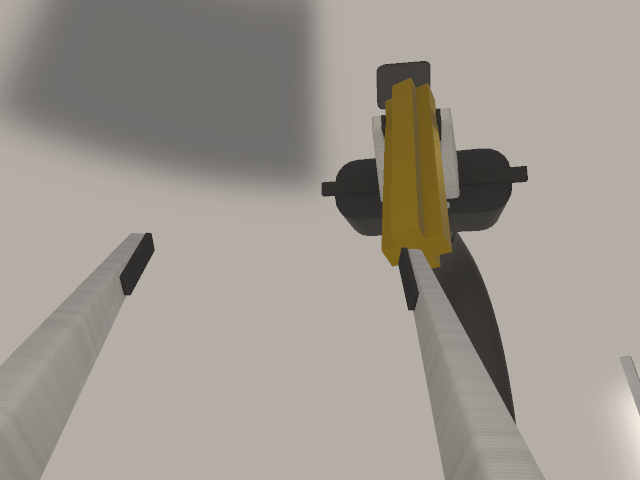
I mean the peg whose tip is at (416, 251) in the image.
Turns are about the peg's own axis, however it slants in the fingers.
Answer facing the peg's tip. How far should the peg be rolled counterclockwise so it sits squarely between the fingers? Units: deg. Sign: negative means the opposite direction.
-17
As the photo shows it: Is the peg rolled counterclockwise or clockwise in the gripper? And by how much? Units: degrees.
17° counterclockwise
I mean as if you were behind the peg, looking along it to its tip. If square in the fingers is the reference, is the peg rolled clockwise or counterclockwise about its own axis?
clockwise
